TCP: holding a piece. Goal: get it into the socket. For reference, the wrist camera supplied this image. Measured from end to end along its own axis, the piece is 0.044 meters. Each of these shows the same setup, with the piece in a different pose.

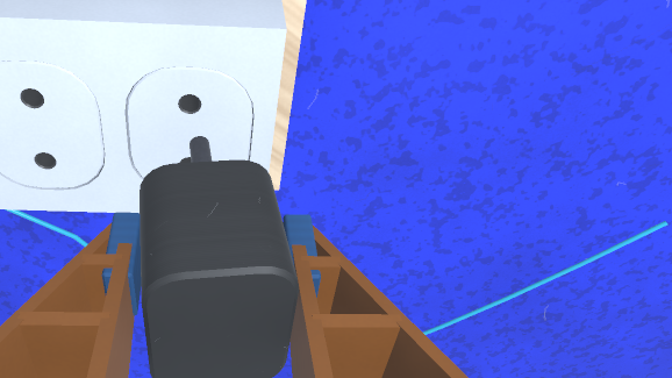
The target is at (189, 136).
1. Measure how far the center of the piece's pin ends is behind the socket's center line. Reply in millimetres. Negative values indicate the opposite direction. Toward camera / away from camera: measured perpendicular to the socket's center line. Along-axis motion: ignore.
-1.0
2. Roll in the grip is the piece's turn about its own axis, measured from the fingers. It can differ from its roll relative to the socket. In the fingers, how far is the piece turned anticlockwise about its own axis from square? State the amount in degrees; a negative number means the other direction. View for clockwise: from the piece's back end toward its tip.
0
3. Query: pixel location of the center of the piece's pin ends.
(199, 175)
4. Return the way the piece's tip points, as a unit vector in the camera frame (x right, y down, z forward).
[-0.12, -0.69, 0.71]
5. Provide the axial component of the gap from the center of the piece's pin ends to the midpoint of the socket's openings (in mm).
16.1 mm

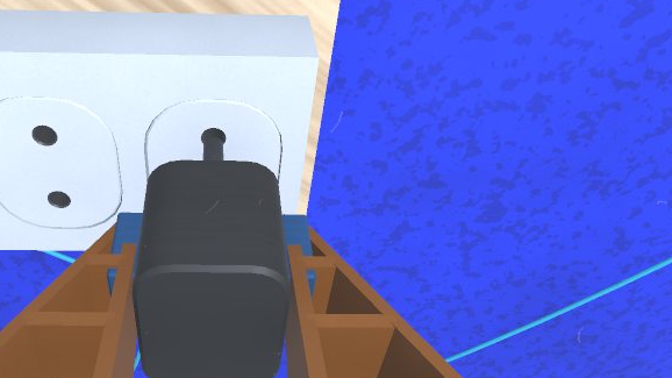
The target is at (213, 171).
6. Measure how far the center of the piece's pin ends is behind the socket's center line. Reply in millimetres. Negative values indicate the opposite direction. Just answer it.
0.0
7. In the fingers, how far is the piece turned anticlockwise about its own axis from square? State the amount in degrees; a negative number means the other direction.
0
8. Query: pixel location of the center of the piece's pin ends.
(213, 177)
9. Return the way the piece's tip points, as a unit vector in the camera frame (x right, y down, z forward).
[-0.01, -0.68, 0.74]
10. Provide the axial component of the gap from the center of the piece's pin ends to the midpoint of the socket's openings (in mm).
2.1 mm

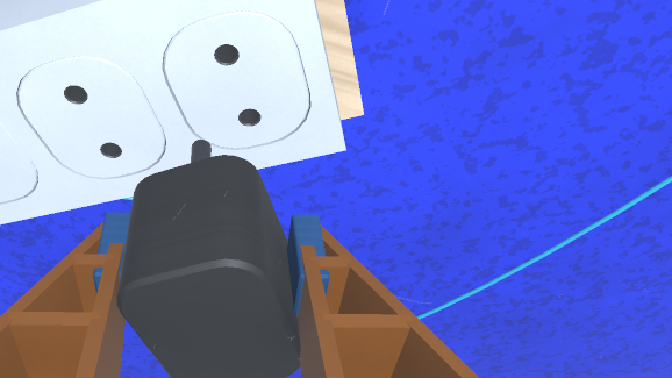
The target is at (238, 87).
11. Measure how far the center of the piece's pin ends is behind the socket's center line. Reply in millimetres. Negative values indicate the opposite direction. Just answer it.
12.5
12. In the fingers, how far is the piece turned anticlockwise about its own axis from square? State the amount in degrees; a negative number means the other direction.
21
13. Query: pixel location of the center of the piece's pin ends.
(216, 177)
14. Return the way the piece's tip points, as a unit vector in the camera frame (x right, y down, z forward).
[-0.01, -0.68, 0.74]
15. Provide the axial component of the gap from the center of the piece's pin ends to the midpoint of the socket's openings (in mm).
17.0 mm

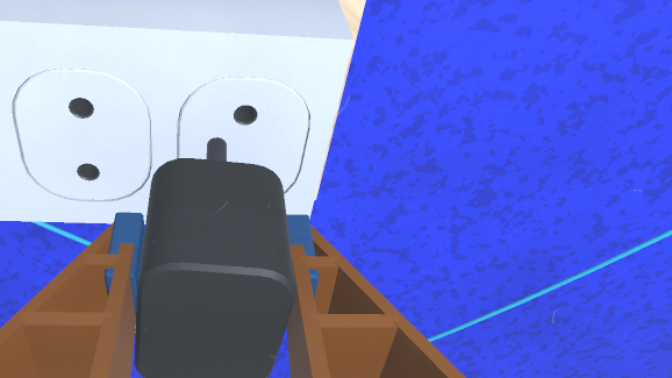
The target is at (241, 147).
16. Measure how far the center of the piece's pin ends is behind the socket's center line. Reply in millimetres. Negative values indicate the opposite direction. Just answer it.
0.4
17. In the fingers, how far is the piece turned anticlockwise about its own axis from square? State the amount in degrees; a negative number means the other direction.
-6
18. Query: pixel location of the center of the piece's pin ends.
(212, 177)
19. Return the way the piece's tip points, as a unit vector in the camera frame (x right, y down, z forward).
[-0.01, -0.68, 0.74]
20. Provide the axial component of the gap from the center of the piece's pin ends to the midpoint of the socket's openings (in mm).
9.8 mm

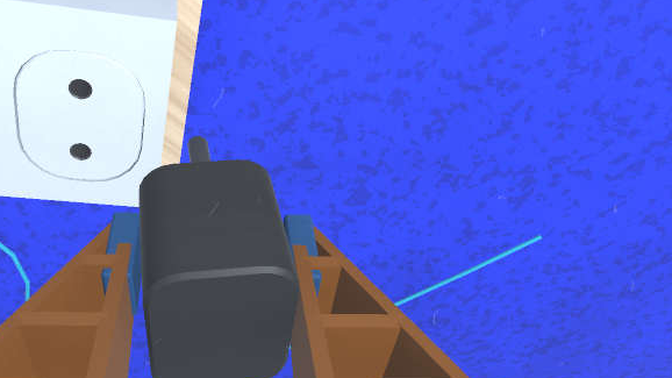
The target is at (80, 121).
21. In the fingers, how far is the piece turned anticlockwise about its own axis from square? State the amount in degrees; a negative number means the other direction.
0
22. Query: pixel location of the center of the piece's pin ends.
(197, 175)
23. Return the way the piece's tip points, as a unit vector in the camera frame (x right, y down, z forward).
[-0.13, -0.69, 0.71]
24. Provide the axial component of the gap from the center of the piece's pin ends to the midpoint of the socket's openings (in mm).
19.7 mm

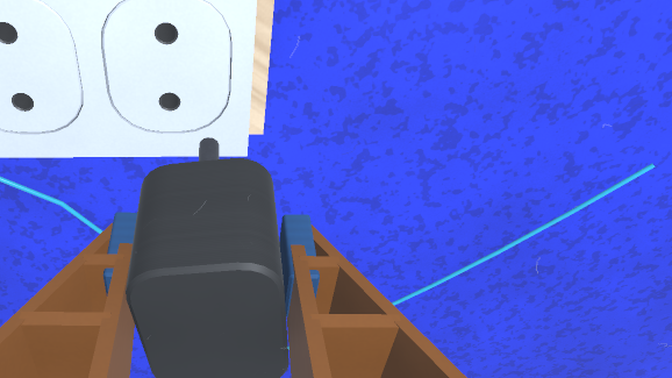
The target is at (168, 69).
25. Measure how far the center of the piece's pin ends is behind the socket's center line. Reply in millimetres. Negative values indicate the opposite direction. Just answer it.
12.6
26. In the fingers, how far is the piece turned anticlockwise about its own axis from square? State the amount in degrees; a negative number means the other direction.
7
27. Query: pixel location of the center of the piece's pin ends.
(214, 177)
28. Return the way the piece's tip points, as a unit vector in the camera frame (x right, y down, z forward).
[-0.01, -0.68, 0.74]
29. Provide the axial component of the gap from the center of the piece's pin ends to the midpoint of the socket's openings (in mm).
26.1 mm

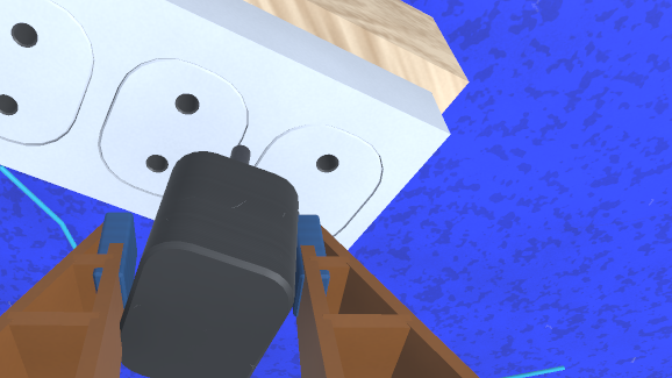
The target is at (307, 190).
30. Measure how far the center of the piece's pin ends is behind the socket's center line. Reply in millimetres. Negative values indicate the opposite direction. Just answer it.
-10.9
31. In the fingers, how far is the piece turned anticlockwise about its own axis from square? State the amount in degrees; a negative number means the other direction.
-17
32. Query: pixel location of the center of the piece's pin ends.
(227, 184)
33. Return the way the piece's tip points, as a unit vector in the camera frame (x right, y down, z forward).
[0.12, -0.61, 0.79]
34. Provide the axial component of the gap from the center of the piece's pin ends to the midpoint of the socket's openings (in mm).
9.7 mm
